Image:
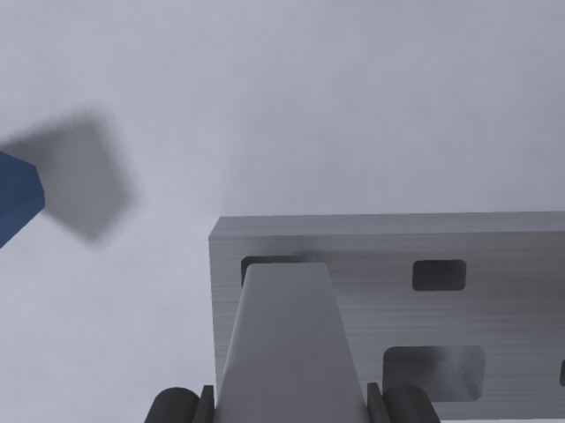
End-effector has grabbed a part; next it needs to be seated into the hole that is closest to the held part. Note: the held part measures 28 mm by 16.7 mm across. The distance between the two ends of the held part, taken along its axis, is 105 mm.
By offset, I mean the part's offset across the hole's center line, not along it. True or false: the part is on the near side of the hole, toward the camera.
True

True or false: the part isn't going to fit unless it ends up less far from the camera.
False

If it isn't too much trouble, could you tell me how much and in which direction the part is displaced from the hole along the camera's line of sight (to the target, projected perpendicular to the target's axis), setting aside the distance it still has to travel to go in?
3.5 mm toward the camera

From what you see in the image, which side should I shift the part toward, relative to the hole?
The left
